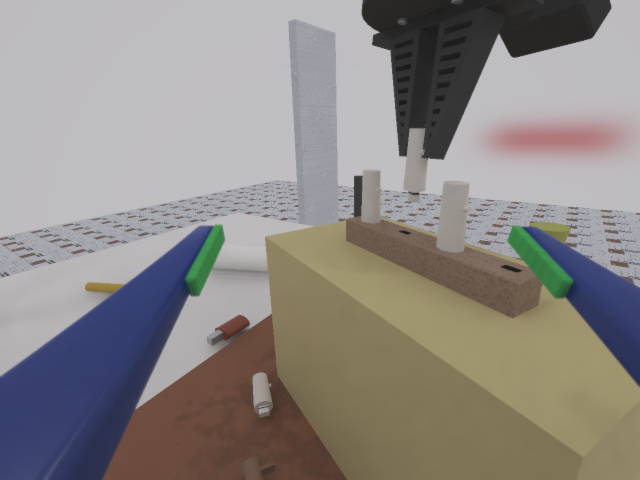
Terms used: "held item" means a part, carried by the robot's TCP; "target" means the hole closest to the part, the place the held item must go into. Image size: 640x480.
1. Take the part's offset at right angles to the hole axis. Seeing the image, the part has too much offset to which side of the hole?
The right
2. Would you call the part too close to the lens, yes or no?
No
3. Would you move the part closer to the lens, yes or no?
Yes
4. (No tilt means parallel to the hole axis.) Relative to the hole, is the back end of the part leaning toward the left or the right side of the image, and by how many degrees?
Toward the right side, 2 degrees
